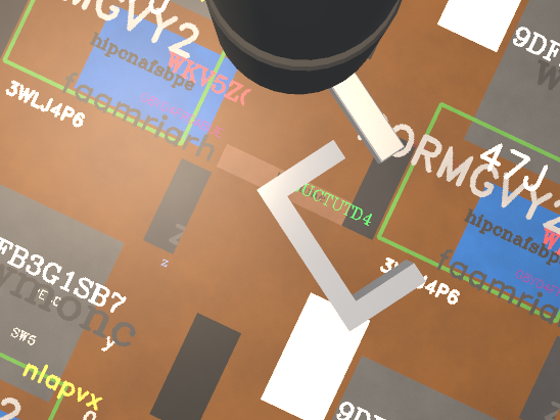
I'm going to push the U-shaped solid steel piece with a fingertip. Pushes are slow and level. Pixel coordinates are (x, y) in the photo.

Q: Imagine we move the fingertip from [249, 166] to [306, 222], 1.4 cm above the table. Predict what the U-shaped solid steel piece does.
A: It slides along with almost no turn.
